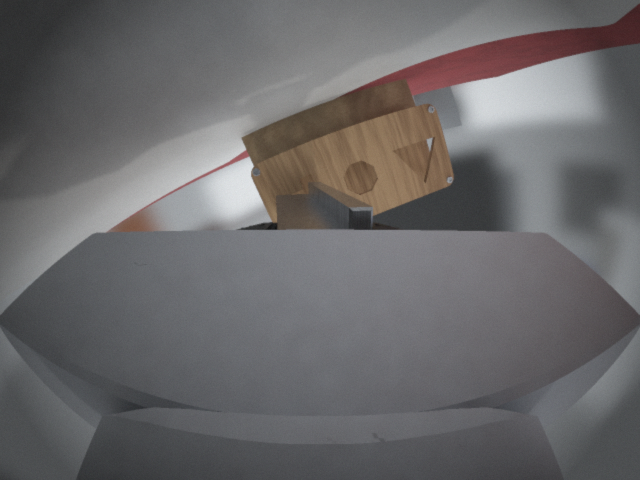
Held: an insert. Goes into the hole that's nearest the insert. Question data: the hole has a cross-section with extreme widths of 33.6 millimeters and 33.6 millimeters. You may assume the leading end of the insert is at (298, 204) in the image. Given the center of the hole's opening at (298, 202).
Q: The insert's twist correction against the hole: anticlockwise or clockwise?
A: The twist correction is anticlockwise.

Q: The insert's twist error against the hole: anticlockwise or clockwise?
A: The twist error is clockwise.
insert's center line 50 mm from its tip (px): (306, 218)

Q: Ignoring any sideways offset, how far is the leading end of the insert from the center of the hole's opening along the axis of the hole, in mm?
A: Hard to tell from nearly end-on: roughly 0 to 18 mm. A look from the side would help.

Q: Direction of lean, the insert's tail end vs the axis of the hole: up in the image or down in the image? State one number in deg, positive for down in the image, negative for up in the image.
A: -4

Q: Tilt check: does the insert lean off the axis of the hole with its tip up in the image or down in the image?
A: down

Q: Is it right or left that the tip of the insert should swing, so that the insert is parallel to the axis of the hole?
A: right

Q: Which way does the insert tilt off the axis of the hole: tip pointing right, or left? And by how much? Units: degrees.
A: left, 6°
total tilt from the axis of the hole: 7°
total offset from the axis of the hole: 0.4 mm
